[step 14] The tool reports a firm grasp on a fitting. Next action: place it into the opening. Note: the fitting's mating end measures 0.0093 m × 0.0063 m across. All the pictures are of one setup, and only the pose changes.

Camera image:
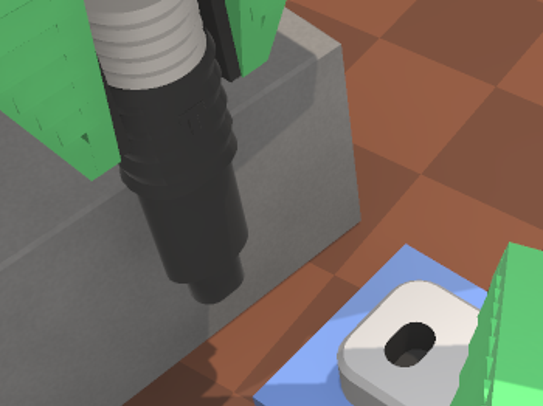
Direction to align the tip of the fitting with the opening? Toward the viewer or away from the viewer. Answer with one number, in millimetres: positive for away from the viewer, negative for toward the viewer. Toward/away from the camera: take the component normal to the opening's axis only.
-9.4
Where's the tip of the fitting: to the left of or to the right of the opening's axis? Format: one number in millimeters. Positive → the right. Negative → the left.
-28.8
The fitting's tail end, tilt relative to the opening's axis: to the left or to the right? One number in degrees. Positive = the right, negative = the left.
0.9
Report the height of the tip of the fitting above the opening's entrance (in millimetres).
13.1 mm

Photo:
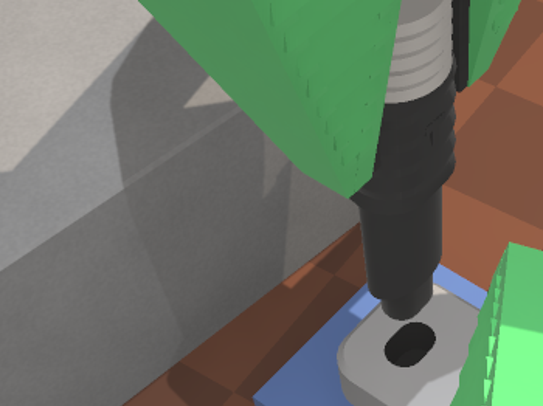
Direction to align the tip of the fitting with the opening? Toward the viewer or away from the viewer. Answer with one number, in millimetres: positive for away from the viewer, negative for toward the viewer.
0.0
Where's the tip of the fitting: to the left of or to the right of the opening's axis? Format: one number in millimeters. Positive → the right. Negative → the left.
0.0
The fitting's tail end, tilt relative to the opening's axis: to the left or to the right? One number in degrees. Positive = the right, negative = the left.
0.0
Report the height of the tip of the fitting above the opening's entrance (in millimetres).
12.7 mm

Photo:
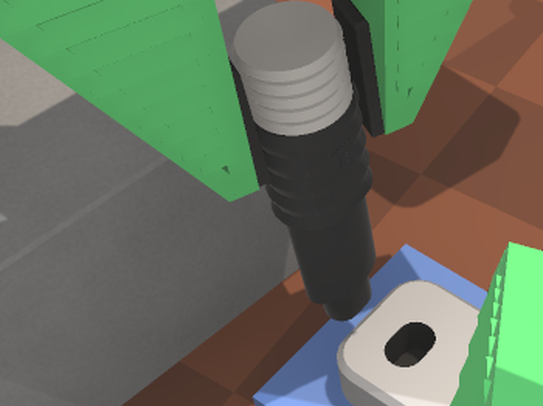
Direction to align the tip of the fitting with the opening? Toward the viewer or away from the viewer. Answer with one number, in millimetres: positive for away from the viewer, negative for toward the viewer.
-9.9
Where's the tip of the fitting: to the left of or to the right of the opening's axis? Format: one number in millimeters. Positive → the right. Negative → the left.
-9.7
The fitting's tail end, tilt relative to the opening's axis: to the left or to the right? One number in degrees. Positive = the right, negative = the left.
-2.9
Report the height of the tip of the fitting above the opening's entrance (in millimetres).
0.4 mm

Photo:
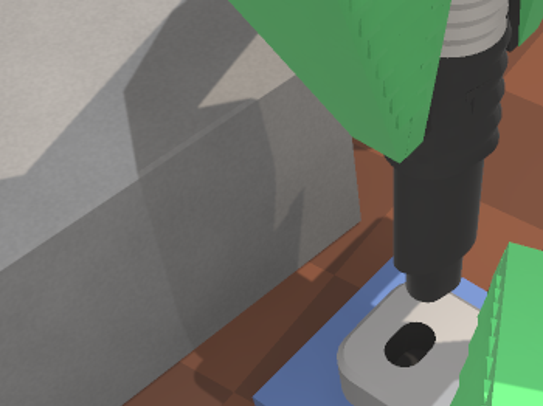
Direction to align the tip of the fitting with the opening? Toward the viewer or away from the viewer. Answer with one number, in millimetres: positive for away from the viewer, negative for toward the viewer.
-0.3
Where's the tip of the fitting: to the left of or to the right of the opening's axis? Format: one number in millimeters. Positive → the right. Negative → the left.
4.2
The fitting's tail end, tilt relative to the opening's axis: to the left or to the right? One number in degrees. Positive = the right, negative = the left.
2.8
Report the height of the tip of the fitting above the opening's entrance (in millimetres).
16.1 mm

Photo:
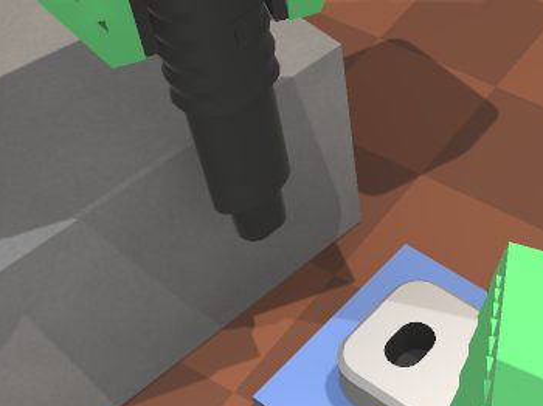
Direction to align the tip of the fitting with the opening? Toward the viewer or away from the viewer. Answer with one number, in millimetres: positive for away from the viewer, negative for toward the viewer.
-18.4
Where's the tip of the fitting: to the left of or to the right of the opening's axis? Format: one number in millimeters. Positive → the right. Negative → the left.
-21.1
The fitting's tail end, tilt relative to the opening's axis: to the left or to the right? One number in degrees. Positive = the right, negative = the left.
-0.8
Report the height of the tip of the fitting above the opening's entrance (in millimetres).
14.4 mm

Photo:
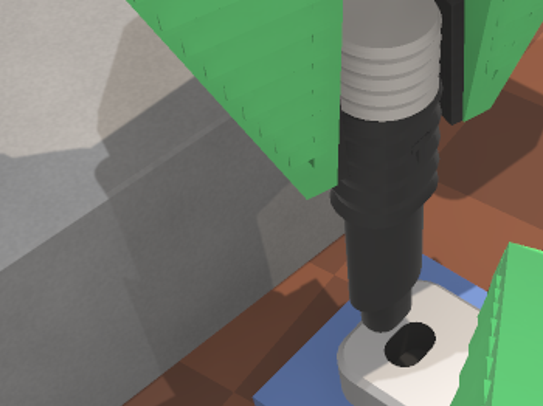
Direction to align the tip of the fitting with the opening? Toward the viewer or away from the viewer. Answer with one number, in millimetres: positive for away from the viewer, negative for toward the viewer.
-1.4
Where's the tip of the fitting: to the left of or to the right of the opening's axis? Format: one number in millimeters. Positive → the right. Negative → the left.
-3.5
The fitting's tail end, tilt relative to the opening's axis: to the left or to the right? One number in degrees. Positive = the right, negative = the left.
2.6
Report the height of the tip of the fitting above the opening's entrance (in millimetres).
7.8 mm

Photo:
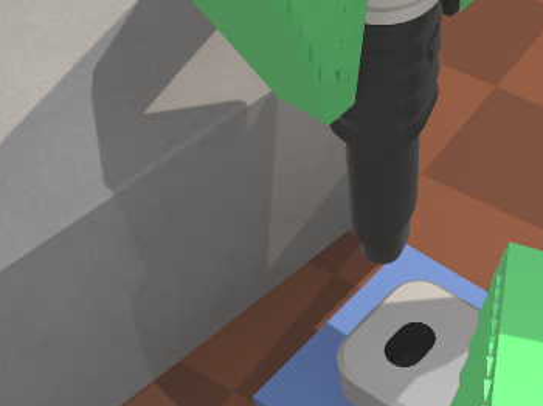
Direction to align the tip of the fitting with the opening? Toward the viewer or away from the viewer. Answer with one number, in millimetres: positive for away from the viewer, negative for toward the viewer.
-2.3
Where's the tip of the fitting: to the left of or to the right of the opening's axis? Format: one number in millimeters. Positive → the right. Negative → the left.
-2.8
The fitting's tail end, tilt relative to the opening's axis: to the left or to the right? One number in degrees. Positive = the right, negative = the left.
2.5
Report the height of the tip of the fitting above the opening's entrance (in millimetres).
24.5 mm

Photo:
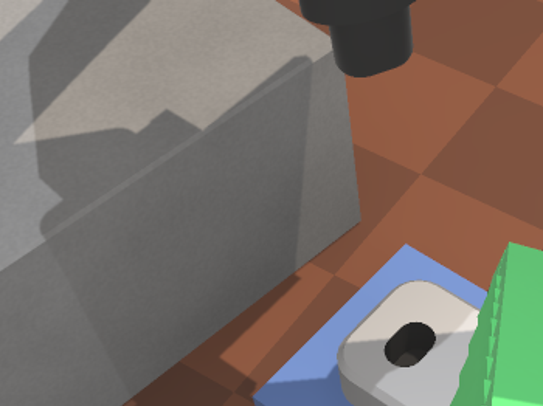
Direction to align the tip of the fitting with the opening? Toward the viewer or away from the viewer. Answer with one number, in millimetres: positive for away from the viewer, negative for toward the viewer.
1.3
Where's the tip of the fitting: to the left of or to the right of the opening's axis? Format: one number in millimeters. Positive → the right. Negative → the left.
-2.2
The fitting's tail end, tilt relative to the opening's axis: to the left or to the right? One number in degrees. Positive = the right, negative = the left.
-2.3
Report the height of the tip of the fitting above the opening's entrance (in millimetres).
61.6 mm
